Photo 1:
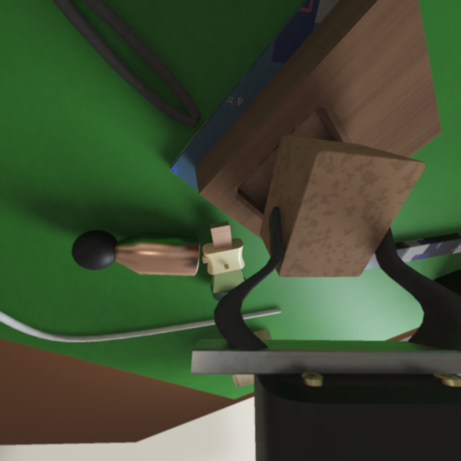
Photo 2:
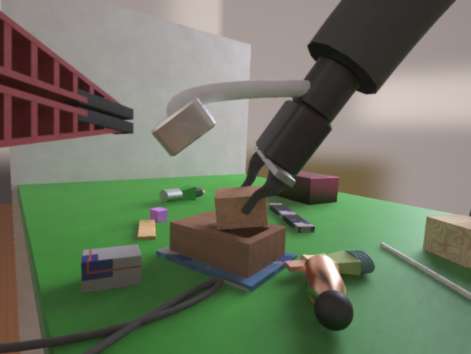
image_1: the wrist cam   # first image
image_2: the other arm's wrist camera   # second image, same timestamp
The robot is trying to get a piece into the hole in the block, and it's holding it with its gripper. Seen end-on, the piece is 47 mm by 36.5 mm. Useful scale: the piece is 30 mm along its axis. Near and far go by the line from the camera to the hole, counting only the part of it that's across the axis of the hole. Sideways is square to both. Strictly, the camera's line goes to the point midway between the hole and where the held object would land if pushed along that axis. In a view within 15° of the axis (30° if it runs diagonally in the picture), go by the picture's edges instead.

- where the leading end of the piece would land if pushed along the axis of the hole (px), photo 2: x=241, y=226
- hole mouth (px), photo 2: x=237, y=227
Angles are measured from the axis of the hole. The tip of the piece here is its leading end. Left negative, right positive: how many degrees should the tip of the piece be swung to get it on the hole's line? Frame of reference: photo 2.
-6.4°
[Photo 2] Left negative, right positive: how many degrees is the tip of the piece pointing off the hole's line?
6.4°
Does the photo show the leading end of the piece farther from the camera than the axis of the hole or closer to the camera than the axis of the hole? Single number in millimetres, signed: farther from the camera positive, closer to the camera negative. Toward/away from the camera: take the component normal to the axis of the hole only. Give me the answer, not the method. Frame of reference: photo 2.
2.9
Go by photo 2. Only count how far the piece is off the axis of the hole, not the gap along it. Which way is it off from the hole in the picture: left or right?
Right
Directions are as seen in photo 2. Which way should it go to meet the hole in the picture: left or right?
Left
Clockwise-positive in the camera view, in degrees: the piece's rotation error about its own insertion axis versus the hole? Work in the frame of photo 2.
-37.0°
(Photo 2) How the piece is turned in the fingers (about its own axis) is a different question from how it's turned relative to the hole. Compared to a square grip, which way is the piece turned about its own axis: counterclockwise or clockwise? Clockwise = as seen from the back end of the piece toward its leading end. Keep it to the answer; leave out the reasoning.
clockwise
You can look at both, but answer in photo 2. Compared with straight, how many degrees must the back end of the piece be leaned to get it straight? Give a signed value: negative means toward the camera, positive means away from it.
+4.9°
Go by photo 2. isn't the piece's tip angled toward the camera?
no
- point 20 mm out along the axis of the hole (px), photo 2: x=237, y=206
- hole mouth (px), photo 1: x=299, y=179
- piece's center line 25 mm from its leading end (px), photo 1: x=336, y=220
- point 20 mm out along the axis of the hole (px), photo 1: x=321, y=201
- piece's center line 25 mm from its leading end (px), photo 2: x=240, y=196
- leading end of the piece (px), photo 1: x=306, y=194
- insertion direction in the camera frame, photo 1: [-0.20, -0.62, 0.76]
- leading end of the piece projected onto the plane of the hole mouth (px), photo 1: x=300, y=188
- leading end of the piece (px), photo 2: x=241, y=221
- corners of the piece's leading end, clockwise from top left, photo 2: x=218, y=216, x=263, y=213, x=268, y=226, x=216, y=230
